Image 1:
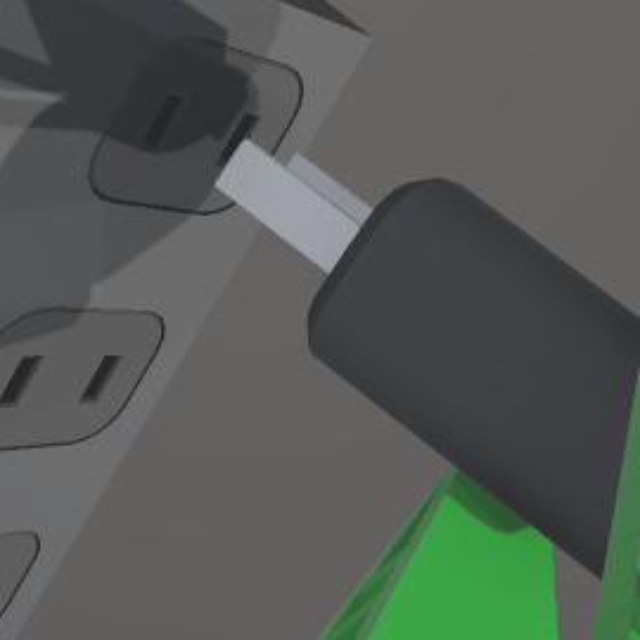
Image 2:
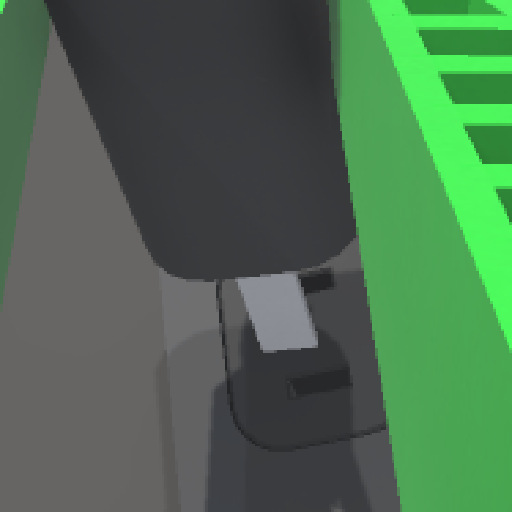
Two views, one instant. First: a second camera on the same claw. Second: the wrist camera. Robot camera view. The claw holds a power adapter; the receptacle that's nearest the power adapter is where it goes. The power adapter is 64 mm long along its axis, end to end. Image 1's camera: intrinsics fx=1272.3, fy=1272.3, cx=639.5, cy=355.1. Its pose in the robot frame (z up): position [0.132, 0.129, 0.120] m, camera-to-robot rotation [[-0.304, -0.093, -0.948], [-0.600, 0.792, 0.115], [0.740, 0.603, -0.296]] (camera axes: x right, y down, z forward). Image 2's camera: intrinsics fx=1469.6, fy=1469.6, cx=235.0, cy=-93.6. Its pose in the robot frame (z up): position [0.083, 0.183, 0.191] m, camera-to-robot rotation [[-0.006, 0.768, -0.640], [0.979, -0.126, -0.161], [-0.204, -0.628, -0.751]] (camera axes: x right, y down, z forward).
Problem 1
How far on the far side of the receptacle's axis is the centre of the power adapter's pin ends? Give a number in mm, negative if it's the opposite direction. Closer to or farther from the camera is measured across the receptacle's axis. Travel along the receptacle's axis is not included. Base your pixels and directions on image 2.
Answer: 0.7
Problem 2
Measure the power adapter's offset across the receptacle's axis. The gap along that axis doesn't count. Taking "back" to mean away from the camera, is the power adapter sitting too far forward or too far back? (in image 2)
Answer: too far back
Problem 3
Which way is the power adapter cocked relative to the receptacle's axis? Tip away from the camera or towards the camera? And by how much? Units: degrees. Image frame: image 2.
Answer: Towards, 10°
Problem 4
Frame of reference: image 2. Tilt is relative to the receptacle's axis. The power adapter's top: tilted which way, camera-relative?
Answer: Away from the camera.
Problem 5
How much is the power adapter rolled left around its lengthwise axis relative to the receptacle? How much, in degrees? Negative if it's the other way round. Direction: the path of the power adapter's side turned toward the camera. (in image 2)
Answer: 6
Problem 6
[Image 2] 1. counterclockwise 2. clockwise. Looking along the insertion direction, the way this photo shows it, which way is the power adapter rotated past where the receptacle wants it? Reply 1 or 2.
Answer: 2
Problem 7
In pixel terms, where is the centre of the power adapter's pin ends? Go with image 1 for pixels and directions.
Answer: (257, 167)
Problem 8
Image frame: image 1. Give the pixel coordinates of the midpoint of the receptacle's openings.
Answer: (202, 132)
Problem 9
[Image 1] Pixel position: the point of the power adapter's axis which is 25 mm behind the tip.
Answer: (423, 293)
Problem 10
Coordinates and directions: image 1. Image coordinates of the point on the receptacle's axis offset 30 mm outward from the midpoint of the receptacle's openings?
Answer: (374, 280)
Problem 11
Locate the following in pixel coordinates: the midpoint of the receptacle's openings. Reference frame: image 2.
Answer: (310, 331)
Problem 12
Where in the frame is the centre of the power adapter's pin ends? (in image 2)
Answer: (290, 299)
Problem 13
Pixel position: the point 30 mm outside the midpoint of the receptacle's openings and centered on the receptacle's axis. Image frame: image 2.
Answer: (264, 216)
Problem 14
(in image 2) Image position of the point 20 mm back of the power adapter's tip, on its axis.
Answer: (254, 191)
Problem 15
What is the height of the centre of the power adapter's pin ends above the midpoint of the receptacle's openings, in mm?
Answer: 8.7 mm
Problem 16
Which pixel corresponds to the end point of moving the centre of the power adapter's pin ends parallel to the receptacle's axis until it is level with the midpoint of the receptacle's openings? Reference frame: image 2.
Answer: (302, 329)
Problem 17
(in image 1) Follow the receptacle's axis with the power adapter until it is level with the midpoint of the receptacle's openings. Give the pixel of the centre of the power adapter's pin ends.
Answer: (209, 126)
